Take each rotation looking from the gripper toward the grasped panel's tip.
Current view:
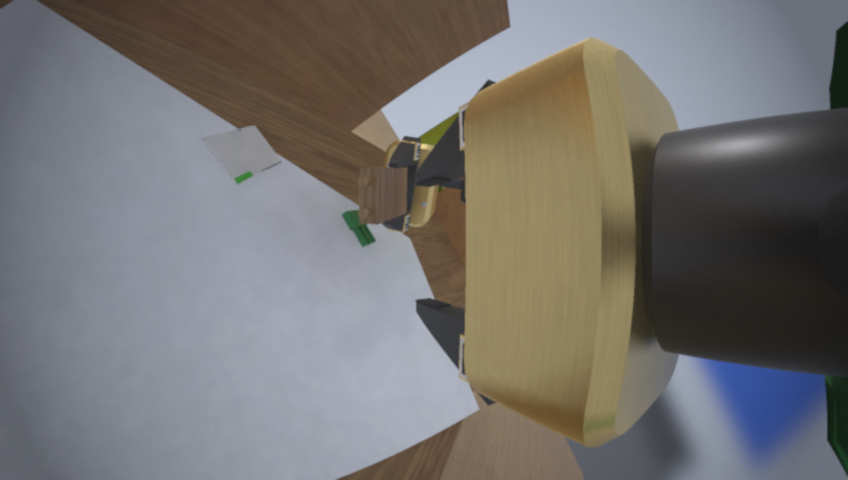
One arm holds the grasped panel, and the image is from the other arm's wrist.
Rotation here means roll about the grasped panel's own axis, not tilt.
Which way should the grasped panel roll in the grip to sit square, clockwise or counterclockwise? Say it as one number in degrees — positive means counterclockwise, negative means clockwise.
8
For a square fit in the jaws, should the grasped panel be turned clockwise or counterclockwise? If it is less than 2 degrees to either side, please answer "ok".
counterclockwise
